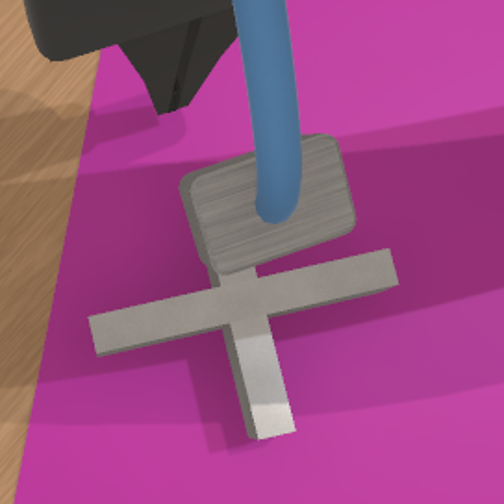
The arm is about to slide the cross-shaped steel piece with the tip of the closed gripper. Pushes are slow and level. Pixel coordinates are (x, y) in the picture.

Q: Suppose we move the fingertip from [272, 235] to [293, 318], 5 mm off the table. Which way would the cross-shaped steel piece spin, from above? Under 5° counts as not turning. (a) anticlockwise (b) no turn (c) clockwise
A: c
